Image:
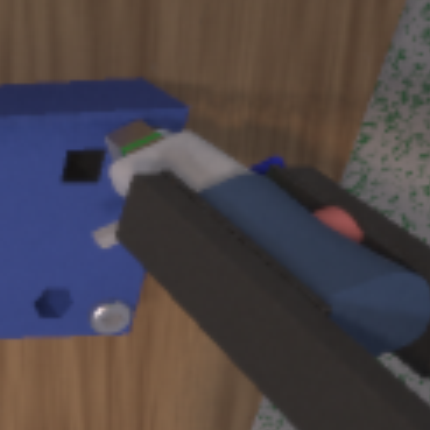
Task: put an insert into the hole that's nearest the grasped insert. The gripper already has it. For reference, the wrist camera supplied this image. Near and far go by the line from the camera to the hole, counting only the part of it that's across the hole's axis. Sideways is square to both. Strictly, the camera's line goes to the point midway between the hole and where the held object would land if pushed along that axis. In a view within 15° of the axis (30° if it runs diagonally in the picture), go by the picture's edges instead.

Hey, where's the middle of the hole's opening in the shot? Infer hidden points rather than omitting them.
(83, 166)

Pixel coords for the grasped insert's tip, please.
(125, 140)

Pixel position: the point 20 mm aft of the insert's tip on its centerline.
(209, 203)

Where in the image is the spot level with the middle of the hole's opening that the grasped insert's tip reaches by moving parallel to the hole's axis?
(117, 134)

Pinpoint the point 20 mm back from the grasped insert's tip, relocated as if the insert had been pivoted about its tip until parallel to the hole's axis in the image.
(209, 203)

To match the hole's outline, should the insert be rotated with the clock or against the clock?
with

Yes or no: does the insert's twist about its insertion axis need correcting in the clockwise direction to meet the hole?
Yes

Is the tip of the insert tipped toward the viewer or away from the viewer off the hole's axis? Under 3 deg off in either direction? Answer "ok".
ok

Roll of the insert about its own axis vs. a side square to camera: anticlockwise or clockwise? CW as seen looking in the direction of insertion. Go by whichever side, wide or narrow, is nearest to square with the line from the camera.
Clockwise

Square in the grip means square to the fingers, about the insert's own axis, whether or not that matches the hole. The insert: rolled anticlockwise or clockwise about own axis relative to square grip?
Anticlockwise
